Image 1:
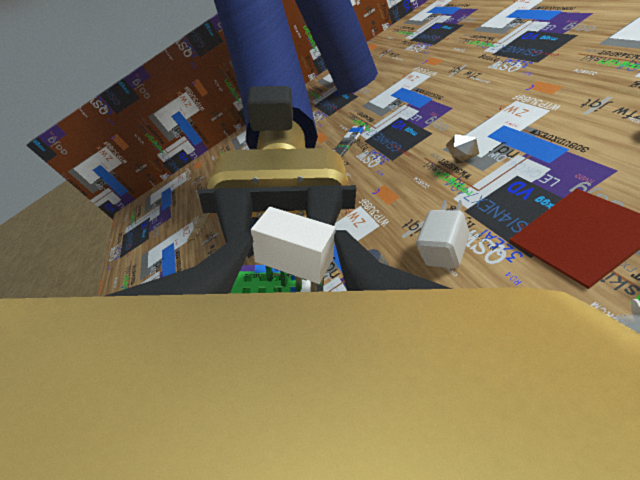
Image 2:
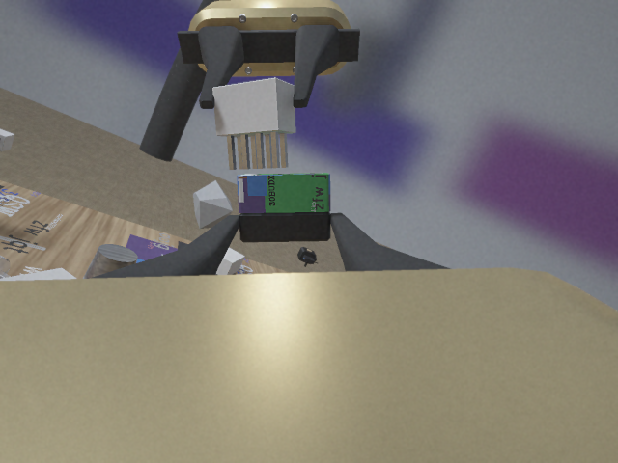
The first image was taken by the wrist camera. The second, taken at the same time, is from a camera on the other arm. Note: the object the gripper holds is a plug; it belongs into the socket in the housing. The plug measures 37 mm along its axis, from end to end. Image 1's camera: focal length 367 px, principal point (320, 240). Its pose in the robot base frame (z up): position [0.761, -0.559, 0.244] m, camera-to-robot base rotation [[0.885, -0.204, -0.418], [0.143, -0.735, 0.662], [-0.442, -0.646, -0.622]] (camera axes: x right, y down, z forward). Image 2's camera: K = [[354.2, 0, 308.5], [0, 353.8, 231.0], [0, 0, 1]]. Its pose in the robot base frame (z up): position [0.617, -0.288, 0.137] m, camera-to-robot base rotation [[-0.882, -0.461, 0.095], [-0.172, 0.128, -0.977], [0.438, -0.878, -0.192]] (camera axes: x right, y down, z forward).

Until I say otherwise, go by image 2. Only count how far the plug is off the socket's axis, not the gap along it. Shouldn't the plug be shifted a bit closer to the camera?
Yes

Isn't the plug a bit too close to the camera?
No

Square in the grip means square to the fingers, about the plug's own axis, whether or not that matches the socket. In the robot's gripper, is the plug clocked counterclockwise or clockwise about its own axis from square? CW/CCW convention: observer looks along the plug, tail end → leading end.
Clockwise

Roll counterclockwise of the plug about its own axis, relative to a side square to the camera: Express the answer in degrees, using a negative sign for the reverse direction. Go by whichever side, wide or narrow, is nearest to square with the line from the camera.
-32

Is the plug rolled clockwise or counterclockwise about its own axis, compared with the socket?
Clockwise

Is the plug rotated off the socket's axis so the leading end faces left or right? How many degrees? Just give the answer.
1° right
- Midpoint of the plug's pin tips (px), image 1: (294, 281)
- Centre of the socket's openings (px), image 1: (270, 283)
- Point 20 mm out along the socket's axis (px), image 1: (266, 257)
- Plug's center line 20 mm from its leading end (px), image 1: (294, 254)
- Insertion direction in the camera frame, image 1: [-0.01, 0.71, 0.70]
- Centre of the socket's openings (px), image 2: (285, 174)
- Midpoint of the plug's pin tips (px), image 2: (258, 168)
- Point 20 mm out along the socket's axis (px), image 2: (283, 130)
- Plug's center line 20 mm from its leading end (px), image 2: (255, 125)
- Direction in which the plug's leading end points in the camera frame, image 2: [0.04, 0.98, 0.19]
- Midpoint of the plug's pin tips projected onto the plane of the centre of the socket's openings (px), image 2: (258, 174)
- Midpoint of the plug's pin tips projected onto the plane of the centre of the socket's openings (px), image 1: (295, 284)

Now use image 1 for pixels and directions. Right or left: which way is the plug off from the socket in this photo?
It's off to the right.

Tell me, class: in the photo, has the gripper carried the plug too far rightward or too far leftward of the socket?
It has carried it too far rightward.
